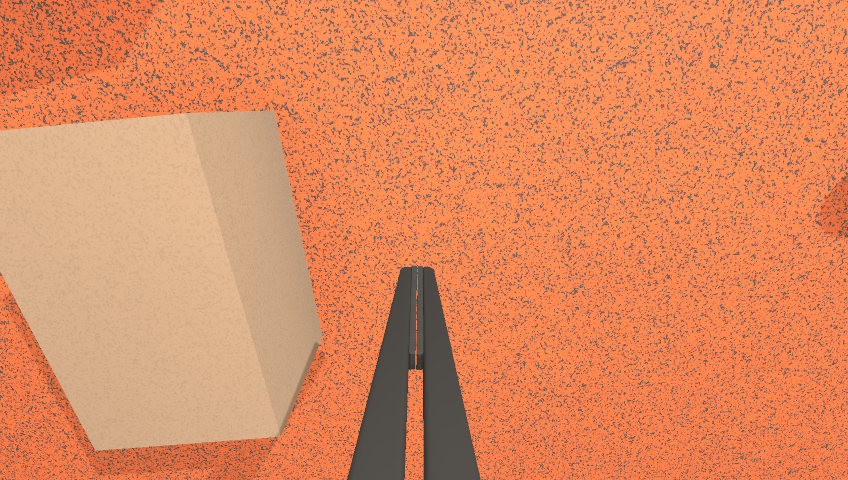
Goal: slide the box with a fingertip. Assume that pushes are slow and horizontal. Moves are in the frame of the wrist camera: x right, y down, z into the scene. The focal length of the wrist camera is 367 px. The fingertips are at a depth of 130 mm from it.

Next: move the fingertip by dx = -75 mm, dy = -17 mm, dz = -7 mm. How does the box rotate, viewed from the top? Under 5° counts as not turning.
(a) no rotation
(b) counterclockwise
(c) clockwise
b
